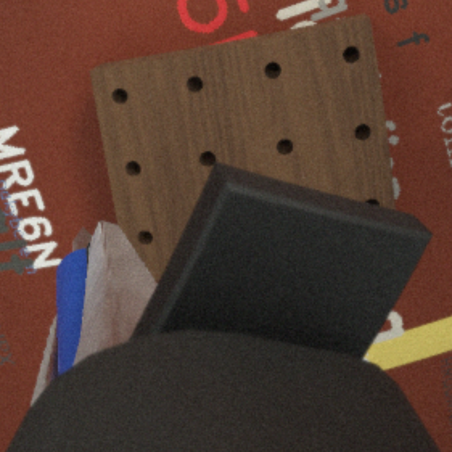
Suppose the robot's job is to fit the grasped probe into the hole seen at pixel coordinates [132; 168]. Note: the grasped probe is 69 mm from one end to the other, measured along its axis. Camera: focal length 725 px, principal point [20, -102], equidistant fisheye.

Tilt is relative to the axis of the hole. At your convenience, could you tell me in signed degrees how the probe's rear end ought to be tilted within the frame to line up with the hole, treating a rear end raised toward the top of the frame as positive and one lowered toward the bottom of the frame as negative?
+5°
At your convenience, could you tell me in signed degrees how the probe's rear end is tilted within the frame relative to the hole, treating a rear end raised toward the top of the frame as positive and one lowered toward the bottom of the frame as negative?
-5°
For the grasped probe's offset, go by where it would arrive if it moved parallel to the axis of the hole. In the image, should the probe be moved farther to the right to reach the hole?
No
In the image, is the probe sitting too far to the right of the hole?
Yes
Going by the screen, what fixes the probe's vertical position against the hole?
Bring it lower
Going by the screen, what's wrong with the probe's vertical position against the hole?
It's high
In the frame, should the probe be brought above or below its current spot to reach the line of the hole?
Below
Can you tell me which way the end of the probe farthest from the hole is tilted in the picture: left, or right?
Right
